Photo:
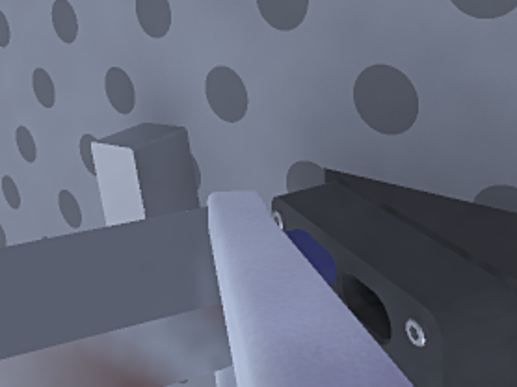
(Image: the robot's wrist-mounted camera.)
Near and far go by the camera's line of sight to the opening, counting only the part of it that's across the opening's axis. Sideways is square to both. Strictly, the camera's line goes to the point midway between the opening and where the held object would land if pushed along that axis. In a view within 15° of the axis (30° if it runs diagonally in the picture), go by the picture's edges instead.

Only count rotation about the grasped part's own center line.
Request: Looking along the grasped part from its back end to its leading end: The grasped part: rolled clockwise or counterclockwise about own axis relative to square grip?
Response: Clockwise

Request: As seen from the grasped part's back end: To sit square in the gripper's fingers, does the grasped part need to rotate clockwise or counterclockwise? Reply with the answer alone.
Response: Counterclockwise
